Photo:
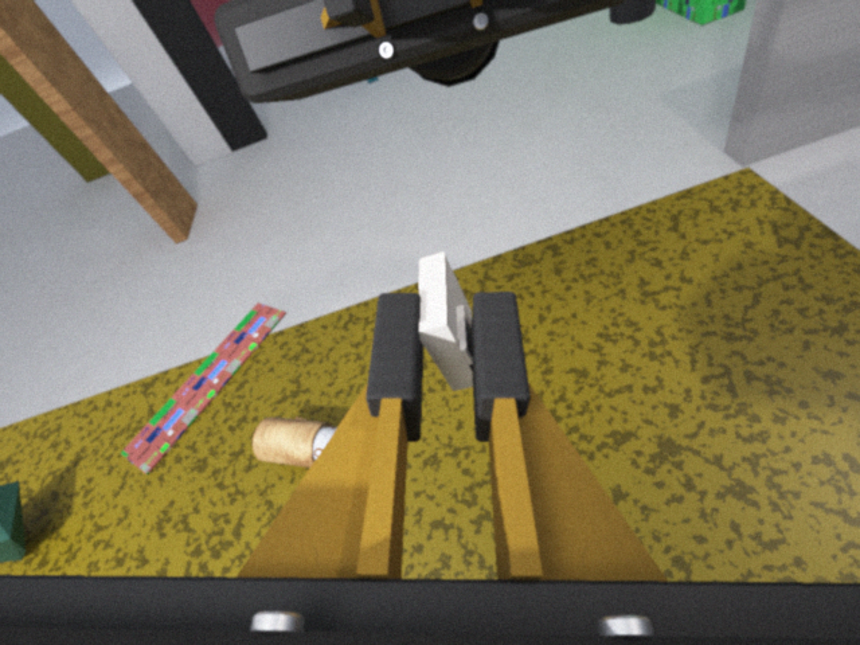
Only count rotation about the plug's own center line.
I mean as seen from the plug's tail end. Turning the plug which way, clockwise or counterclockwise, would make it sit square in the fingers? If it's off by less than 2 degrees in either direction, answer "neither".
Clockwise

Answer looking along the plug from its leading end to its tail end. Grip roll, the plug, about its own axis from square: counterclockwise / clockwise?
Clockwise

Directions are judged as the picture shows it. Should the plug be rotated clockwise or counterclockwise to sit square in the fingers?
Clockwise

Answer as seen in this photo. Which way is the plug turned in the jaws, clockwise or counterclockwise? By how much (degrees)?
Counterclockwise, 19 degrees
